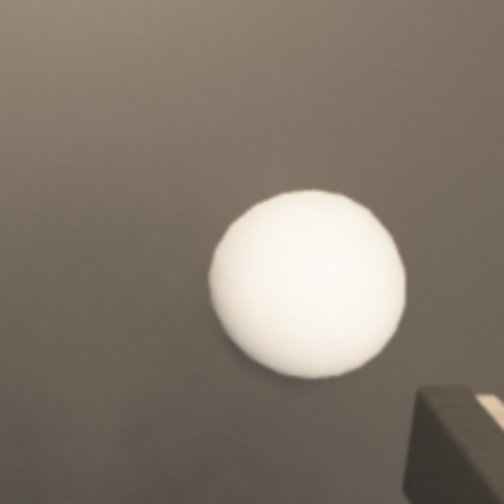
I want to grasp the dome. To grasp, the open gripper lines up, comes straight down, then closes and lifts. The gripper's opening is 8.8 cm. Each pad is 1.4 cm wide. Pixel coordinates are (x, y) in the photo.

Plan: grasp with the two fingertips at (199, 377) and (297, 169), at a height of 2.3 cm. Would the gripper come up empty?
Yes.
